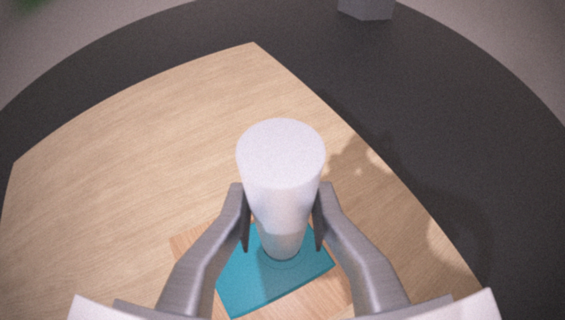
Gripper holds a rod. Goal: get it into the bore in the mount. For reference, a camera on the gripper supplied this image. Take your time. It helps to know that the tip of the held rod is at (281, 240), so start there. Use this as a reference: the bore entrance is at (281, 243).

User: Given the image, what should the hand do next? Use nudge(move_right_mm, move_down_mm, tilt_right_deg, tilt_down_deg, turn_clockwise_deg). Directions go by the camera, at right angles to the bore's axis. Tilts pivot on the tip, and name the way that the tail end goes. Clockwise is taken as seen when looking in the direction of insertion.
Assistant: nudge(-0.1, 0.0, 0, 0, 0)
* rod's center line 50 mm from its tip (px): (281, 212)
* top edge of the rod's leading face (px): (281, 221)
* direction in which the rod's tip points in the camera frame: [0.00, 0.59, 0.81]
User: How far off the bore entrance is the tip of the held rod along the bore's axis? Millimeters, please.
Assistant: Hard to tell when looking along the axis: roughly 0 to 14 mm. A look from the side would help.
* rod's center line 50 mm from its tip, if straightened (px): (281, 212)
